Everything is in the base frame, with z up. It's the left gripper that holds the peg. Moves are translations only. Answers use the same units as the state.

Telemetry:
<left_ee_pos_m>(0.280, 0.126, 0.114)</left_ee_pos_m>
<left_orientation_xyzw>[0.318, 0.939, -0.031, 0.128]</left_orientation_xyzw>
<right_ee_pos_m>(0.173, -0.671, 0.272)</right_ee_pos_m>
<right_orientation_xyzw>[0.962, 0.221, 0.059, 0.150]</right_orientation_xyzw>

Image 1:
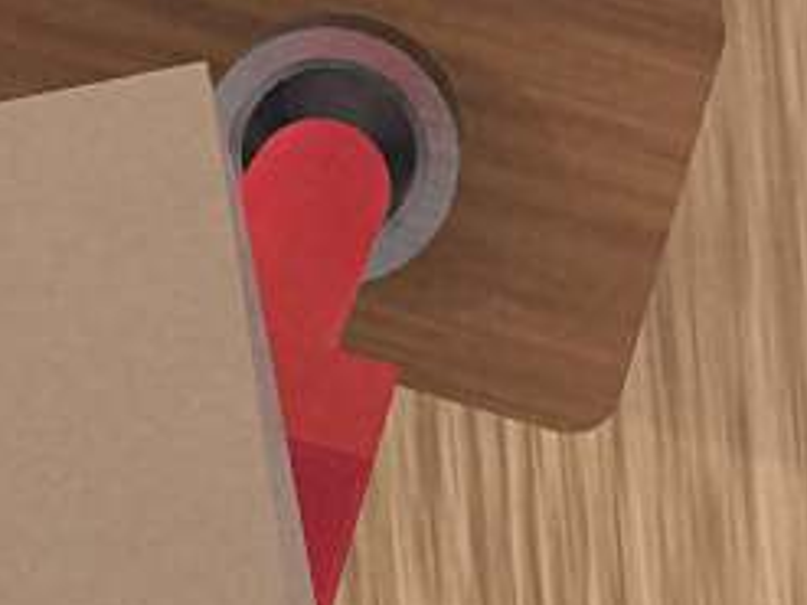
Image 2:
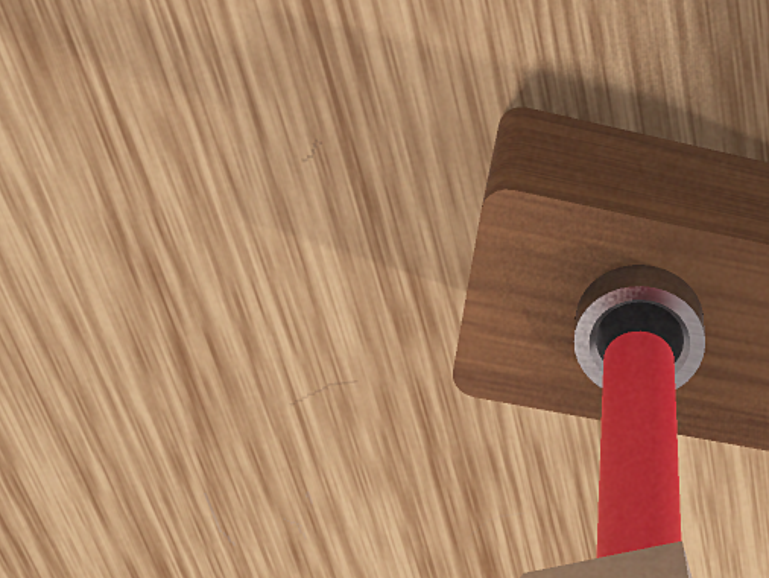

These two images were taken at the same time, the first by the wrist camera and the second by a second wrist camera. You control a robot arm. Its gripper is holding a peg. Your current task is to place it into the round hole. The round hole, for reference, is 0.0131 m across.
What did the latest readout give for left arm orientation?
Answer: [0.318, 0.939, -0.031, 0.128]

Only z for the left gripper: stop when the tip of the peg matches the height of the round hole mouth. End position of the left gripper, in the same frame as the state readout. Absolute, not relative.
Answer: (0.280, 0.126, 0.107)
